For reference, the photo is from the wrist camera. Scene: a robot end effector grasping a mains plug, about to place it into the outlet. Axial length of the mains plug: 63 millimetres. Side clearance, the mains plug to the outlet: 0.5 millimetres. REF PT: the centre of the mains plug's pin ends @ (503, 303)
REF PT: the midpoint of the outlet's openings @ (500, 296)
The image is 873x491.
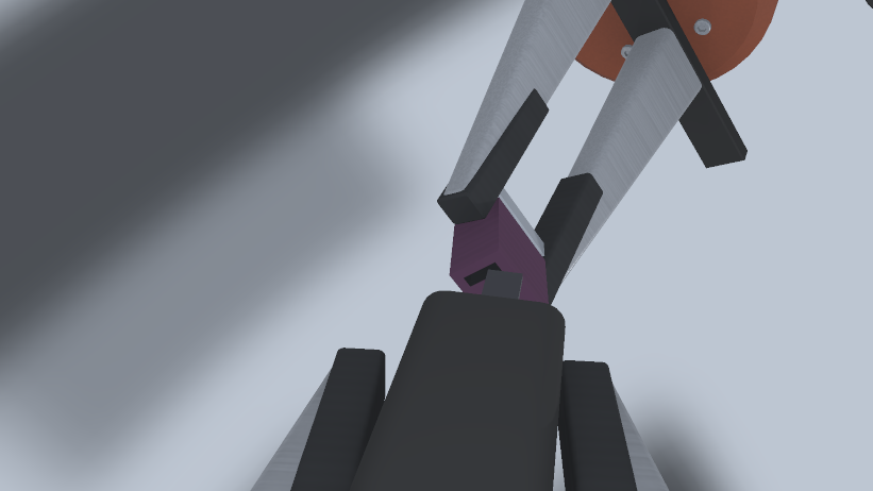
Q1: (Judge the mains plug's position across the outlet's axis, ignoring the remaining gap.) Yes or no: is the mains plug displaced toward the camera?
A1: Yes
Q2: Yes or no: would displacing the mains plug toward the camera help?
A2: No
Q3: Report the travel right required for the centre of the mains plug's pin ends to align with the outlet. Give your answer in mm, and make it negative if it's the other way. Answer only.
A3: -0.6
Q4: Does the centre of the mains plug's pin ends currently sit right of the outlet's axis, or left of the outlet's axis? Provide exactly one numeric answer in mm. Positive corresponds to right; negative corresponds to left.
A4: 0.6
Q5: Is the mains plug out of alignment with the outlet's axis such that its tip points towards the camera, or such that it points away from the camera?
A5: Away
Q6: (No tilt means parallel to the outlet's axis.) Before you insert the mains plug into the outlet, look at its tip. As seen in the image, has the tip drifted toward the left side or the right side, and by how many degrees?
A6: The right side, 7 degrees
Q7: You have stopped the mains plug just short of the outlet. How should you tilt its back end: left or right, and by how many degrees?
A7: Right, 7°
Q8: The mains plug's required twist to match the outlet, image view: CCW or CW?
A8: CCW
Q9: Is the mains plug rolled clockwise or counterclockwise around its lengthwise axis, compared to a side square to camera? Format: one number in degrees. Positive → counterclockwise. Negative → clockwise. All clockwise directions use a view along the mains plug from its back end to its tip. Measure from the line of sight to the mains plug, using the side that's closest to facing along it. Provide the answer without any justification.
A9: 7
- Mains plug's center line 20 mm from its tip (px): (488, 370)
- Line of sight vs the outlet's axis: 38 deg
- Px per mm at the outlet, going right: 5.1
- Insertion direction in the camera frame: [0.05, -0.50, 0.87]
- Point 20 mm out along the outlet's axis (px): (499, 368)
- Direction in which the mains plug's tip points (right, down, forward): [0.16, -0.39, 0.90]
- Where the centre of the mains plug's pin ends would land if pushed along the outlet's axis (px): (503, 278)
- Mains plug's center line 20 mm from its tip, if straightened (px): (503, 382)
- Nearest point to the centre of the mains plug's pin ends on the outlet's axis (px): (499, 323)
